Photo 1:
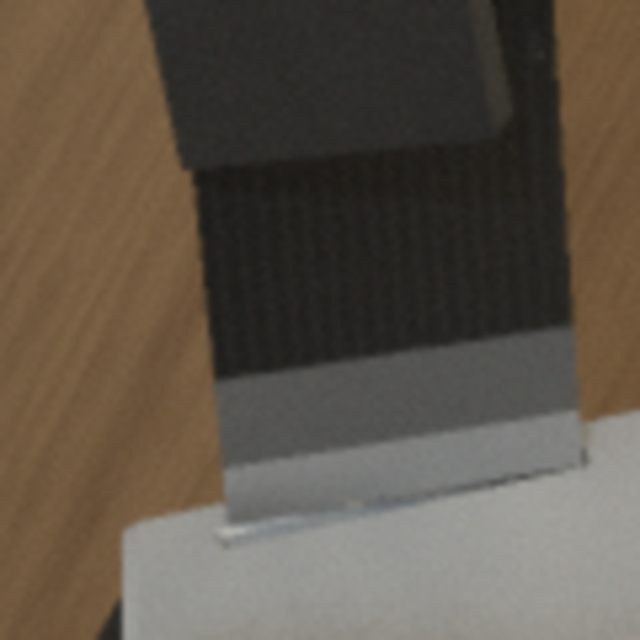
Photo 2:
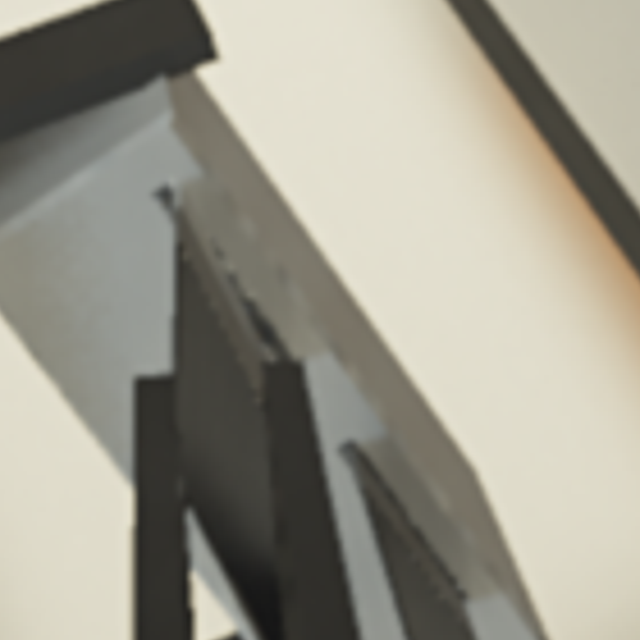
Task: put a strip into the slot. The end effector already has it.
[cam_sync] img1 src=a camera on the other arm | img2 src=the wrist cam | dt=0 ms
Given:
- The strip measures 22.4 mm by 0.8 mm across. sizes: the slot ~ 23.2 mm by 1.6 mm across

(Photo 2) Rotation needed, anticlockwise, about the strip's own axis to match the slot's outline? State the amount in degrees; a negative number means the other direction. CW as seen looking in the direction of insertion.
+8
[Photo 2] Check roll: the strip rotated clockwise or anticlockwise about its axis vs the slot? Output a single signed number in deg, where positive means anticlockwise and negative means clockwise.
-8
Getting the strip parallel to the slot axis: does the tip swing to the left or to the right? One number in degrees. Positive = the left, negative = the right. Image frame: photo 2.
+7
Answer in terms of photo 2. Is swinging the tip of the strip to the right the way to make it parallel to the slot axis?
no
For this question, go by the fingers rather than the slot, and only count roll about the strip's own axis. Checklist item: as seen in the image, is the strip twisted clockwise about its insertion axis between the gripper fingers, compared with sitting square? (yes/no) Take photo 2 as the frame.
No
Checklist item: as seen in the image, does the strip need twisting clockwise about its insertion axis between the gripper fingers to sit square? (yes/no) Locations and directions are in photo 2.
Yes
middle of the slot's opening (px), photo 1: (409, 496)
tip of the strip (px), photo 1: (409, 490)
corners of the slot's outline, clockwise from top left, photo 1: (221, 532), (580, 450), (586, 462), (223, 546)
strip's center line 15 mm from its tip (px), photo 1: (391, 278)
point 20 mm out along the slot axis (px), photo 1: (393, 195)
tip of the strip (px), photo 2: (225, 280)
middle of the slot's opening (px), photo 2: (225, 277)
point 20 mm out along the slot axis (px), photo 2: (256, 411)
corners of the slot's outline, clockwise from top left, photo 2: (155, 193), (168, 184), (294, 358), (281, 368)
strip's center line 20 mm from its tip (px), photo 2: (230, 422)
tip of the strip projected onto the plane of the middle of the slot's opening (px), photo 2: (225, 277)
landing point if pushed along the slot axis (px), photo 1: (409, 497)
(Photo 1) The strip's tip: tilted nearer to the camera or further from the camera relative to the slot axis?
further
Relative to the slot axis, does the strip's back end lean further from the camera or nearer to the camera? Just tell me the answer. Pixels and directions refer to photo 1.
nearer
